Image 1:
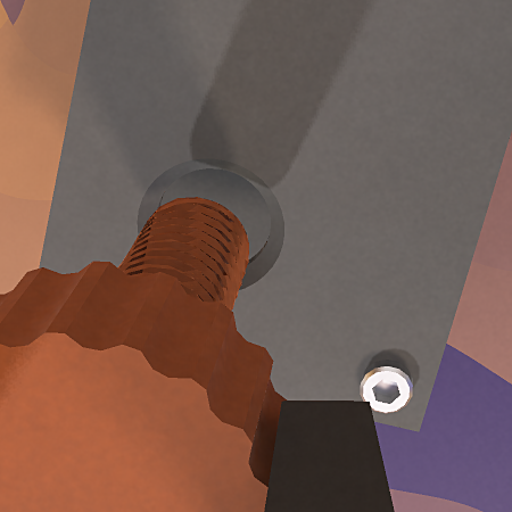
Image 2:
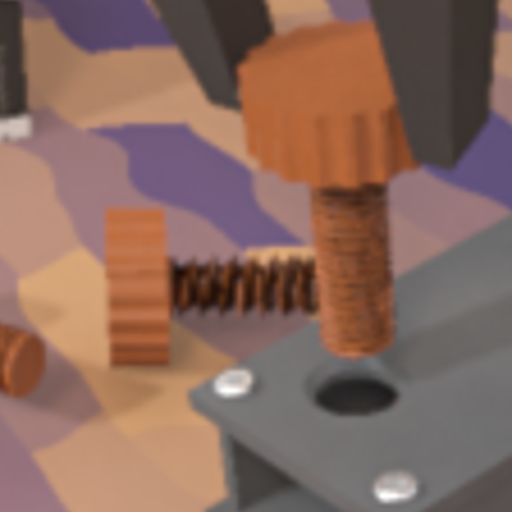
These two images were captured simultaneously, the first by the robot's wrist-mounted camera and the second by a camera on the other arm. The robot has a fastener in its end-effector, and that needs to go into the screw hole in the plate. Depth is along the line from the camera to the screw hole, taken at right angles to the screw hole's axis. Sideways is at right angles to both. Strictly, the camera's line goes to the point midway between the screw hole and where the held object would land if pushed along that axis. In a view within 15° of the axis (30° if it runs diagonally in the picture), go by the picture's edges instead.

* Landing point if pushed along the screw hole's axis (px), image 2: [361, 379]
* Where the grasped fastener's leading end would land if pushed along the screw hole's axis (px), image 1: [209, 217]
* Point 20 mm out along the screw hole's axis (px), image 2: [349, 275]
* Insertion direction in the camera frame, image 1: [-0.02, -0.28, 0.96]
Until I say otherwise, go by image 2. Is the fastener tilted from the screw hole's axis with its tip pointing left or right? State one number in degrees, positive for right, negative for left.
0
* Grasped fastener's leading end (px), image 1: [196, 246]
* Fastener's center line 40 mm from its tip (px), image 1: [87, 474]
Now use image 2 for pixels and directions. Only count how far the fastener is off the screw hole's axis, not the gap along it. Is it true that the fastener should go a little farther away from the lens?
No
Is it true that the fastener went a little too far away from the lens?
Yes
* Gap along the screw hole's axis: 8 mm
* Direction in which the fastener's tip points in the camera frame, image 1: [-0.02, -0.28, 0.96]
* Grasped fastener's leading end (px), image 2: [358, 337]
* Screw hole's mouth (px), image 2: [357, 384]
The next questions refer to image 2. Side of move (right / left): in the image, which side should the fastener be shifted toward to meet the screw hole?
Left
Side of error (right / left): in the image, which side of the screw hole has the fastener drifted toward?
Right
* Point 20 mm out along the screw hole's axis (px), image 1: [173, 309]
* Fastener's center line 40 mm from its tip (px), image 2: [343, 101]
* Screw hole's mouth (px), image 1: [211, 227]
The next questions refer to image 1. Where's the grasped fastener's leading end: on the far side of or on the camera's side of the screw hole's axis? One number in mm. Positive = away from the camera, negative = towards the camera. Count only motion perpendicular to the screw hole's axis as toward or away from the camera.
-1
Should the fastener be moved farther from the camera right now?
Yes
